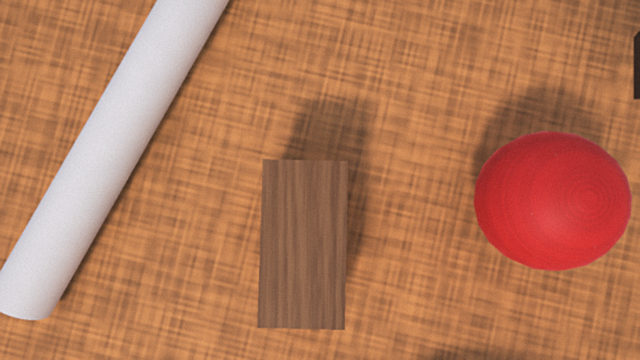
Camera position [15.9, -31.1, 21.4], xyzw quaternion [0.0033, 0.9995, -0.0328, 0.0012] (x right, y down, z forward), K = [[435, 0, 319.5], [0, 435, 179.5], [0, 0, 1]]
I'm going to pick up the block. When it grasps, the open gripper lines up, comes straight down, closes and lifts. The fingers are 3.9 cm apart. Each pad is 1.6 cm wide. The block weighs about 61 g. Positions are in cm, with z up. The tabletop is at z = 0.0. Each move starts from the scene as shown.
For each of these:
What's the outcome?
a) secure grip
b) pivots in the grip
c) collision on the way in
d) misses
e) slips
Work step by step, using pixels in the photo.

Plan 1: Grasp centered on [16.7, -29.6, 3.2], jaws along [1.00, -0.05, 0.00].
Open fingertips: [256, 244] and [350, 248]
Their height above the table: 3.2 cm
Way in: clear.
The fingers overlap it by 1.9 cm from their tips.
Width at the pads: 3.2 cm
Once gripped, the pads press on it head-on.
Weight: about 61 g
Center of mass: [305, 238], 0.3 cm horizontally from the middle of where it's gripped
The pads can hold that.
Answer: a

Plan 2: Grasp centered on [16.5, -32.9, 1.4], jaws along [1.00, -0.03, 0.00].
Open fingertips: [265, 169] and [350, 171]
Their height above the table: 1.4 cm
Way in: clear.
The fingers overlap it by 3.7 cm from their tips.
Width at the pads: 3.1 cm
Once gripped, the pads press on it head-on.
Weight: about 61 g
Center of mass: [305, 238], 2.9 cm horizontally from the middle of where it's gripped
The pads can hold that.
Answer: a

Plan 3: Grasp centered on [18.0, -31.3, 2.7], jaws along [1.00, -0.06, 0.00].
Open fingertips: [226, 202] and [317, 207]
Their height above the table: 2.7 cm
Way in: a finger hits the block at [329, 229].
Answer: c

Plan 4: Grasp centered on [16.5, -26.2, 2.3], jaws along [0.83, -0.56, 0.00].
Open fingertips: [270, 298] and [345, 349]
Their height above the table: 2.3 cm
Way in: a finger hits the block at [258, 294].
Answer: c
